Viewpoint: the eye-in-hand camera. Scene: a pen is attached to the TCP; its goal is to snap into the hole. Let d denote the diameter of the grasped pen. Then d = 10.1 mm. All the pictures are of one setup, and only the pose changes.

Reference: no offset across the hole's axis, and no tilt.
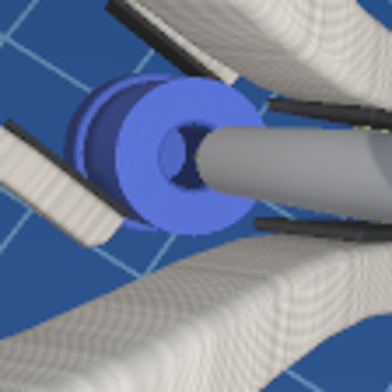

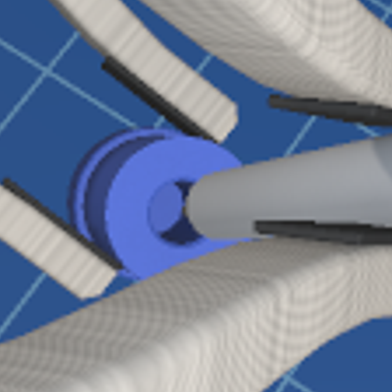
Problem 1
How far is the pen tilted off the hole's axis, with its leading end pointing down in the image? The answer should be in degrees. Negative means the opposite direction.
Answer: +5
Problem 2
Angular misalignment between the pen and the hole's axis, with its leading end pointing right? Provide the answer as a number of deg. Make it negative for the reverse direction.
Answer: -4
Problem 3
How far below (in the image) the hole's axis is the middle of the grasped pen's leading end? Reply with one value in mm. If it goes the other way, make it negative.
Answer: -1
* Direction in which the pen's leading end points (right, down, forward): [-0.43, 0.12, 0.90]
